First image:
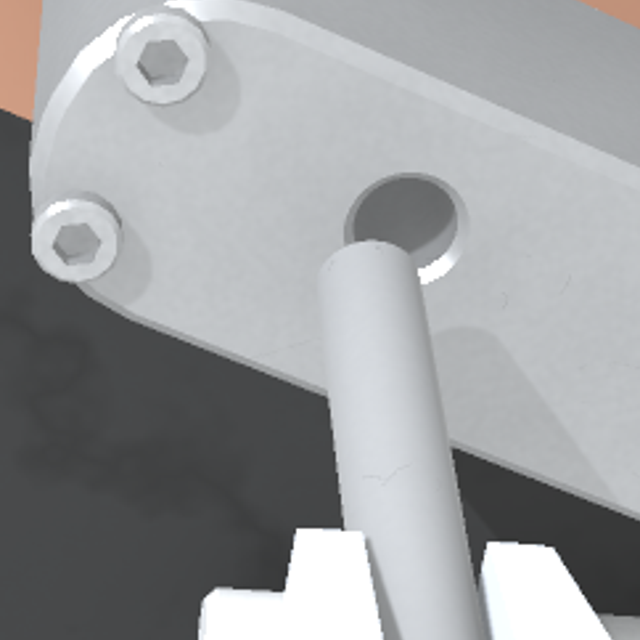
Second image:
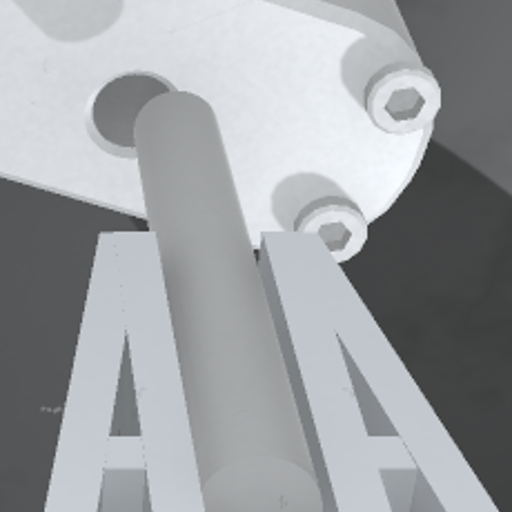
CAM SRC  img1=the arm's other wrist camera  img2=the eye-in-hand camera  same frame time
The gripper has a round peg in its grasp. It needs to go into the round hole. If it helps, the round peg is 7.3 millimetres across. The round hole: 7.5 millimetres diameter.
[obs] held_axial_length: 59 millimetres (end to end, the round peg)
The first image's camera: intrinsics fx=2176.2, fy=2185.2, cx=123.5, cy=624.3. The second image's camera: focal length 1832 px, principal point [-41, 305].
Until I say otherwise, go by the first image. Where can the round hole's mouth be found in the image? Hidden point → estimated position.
[406, 230]
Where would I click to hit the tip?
[367, 284]
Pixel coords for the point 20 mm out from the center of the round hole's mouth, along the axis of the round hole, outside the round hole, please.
[438, 372]
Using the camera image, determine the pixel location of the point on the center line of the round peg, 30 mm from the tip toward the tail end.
[412, 583]
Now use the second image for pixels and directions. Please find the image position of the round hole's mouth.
[134, 115]
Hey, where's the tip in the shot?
[175, 130]
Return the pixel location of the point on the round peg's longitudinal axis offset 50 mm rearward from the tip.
[240, 427]
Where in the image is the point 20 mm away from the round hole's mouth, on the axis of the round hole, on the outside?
[154, 237]
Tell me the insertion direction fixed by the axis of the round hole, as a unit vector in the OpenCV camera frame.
[0.00, -0.58, 0.82]
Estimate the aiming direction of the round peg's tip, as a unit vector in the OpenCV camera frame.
[0.02, -0.45, 0.89]
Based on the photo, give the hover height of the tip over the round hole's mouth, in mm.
5.6 mm
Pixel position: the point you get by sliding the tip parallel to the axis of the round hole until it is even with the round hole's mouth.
[169, 99]
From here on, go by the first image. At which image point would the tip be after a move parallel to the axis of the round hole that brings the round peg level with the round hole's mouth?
[360, 247]
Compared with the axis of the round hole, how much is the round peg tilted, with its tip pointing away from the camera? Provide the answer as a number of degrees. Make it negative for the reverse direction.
-8
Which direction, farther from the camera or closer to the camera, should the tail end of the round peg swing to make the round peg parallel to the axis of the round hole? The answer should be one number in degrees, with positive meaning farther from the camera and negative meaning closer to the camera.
-8
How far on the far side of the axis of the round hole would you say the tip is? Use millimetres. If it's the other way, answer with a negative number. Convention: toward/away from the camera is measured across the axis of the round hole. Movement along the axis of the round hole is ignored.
0.5
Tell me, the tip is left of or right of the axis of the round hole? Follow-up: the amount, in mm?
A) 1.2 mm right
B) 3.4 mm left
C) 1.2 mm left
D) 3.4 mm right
B
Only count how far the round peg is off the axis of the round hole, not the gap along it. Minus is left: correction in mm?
3.4 mm
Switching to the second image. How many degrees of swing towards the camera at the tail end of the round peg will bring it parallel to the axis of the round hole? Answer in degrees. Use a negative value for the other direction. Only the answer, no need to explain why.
-8
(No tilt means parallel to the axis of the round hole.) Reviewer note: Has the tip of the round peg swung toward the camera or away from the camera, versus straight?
The tip has swung 8° away from the camera.
